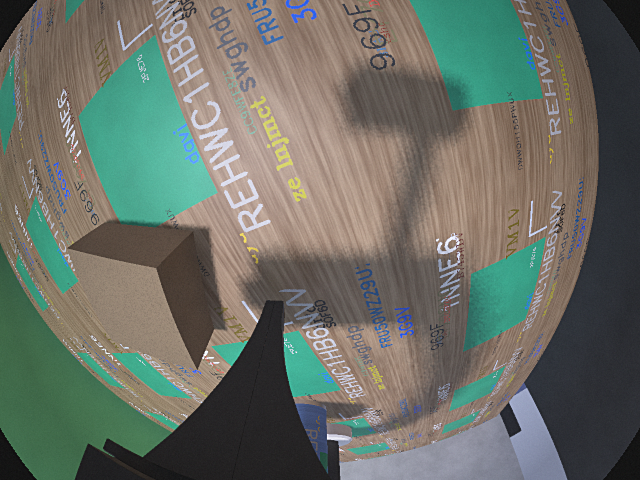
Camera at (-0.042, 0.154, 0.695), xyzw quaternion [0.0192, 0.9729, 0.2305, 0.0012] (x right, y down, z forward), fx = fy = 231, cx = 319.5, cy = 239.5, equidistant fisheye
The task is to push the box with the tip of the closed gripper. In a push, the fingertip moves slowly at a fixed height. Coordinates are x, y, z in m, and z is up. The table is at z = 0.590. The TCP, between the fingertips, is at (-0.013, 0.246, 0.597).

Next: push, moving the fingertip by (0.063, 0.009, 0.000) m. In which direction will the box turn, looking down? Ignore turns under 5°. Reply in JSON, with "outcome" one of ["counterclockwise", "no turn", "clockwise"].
{"outcome": "clockwise"}

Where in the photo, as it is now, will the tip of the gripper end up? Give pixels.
(189, 311)

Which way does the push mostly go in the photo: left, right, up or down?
left

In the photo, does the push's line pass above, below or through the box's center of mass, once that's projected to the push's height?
Below it
